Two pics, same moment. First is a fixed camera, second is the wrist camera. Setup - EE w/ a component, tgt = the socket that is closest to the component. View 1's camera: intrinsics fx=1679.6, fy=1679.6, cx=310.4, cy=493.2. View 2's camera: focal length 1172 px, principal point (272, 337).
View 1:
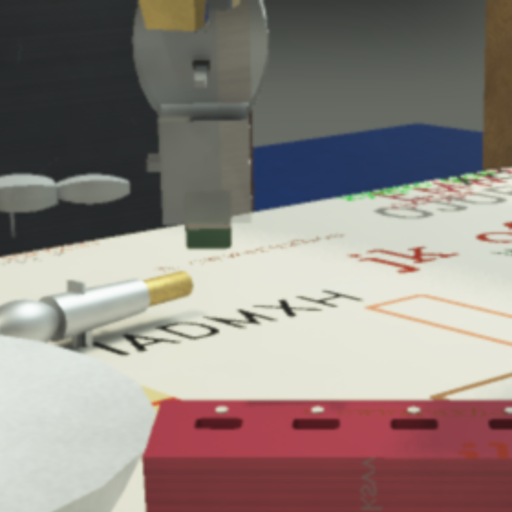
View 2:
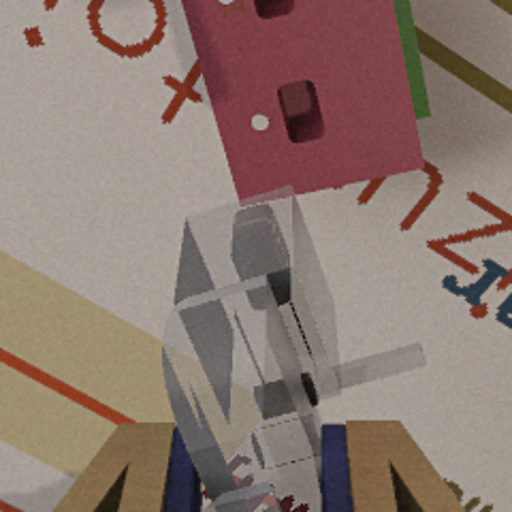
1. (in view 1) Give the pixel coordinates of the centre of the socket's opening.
(218, 423)
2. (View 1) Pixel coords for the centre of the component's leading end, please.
(209, 245)
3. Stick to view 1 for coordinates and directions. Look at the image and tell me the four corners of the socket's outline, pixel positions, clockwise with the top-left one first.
(196, 418), (243, 418), (241, 429), (193, 429)
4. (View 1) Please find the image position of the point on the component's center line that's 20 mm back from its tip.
(204, 118)
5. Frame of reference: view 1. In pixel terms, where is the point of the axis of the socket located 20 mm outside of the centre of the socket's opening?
(213, 305)
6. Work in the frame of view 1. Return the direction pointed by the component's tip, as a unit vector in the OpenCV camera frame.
[0.01, 0.89, 0.45]
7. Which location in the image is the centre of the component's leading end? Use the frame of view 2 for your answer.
(262, 236)
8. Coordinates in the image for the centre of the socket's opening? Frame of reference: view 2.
(301, 112)
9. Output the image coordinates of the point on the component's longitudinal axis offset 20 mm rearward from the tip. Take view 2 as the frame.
(260, 343)
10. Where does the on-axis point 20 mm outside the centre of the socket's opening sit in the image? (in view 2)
(300, 185)
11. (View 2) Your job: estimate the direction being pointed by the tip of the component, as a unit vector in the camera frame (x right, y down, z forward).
[0.00, -0.53, 0.85]
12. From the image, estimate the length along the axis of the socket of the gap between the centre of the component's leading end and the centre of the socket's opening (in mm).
28.4
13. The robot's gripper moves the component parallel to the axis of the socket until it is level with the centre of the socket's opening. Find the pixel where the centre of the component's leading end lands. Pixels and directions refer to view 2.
(269, 124)
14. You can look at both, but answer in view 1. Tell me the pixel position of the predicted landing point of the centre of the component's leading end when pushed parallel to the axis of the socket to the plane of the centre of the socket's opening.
(216, 413)
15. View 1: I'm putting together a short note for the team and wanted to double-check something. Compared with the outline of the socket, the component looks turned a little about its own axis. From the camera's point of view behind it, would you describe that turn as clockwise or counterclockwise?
Counterclockwise
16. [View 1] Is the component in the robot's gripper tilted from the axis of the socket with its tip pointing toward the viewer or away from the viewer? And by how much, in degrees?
1° away
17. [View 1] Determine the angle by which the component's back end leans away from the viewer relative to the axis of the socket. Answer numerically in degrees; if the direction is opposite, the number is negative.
-1
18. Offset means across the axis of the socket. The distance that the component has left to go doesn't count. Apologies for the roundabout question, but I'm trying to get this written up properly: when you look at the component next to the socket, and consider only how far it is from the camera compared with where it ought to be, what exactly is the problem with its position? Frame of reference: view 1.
It's too far from the camera
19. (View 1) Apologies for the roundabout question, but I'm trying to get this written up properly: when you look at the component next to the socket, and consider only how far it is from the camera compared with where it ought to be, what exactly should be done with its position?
Move it closer to the camera
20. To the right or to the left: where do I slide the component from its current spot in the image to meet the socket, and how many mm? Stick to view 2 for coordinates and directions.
To the right, 3.8 mm
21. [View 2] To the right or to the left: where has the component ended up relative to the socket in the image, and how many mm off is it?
To the left, 3.8 mm
